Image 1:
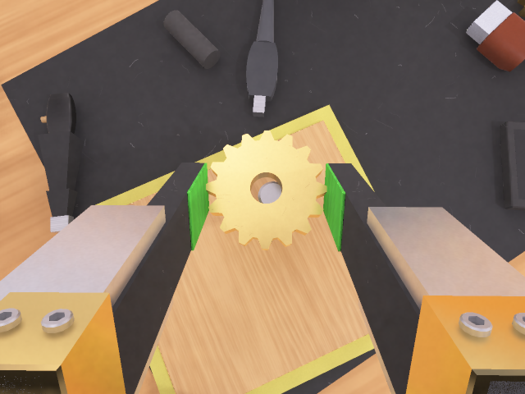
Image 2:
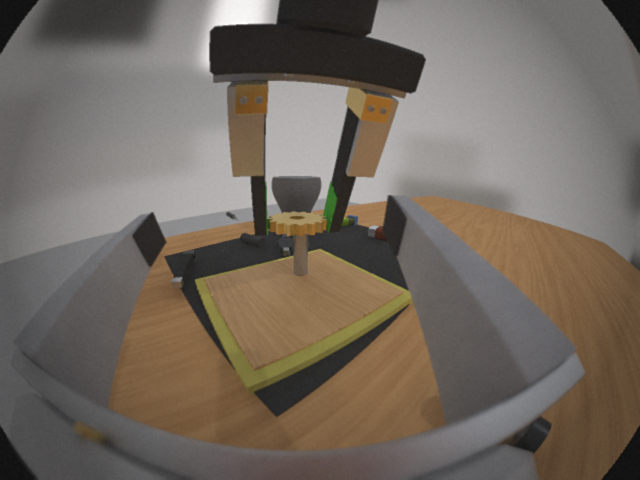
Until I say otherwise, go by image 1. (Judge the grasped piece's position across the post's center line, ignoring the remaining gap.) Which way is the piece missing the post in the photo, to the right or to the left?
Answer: It's missing it to the left.

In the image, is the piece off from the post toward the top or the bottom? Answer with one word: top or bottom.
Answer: top

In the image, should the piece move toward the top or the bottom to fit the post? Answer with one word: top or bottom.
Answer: bottom

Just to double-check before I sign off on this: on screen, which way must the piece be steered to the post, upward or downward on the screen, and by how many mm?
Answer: Downward, 1 mm
